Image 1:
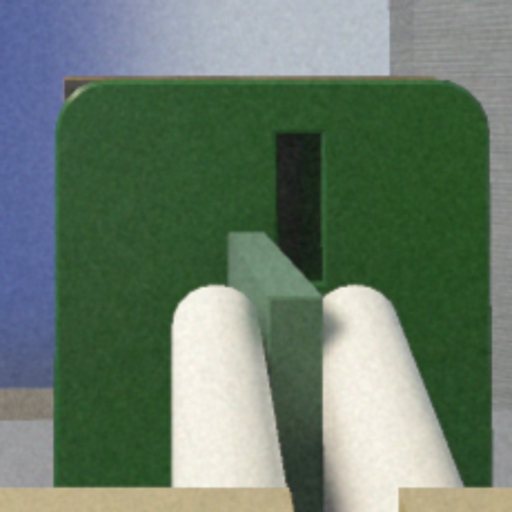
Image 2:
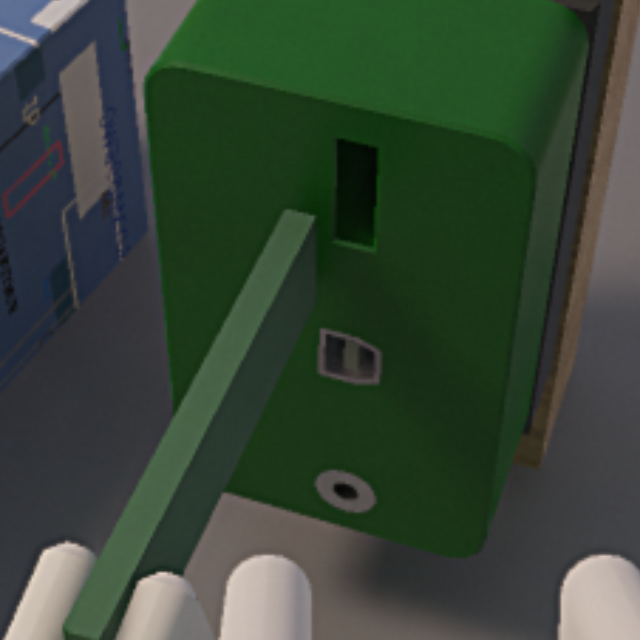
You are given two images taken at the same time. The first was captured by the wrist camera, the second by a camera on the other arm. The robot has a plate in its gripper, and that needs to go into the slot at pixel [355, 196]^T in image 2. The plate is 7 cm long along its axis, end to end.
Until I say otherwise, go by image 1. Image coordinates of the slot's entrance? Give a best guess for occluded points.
[299, 207]
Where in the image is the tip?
[245, 302]
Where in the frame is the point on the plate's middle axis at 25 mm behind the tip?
[258, 329]
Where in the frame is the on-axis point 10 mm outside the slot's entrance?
[307, 212]
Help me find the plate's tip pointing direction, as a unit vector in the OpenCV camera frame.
[0.00, 0.04, 1.00]
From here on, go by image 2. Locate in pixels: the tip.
[301, 256]
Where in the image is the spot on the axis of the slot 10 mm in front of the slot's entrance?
[330, 246]
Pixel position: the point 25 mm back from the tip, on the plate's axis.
[235, 385]
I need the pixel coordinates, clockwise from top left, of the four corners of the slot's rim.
[336, 139], [377, 149], [373, 250], [334, 240]
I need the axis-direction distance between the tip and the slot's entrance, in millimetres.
2.3
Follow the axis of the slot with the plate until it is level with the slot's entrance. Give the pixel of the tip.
[306, 245]
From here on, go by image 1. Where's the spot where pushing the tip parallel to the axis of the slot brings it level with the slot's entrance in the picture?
[244, 299]
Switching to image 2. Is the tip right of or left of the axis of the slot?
left
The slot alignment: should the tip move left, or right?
right
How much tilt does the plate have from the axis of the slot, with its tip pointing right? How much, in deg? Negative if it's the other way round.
0
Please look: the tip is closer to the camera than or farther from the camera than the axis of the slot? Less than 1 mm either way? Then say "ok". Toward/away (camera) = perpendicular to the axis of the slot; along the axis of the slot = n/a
farther
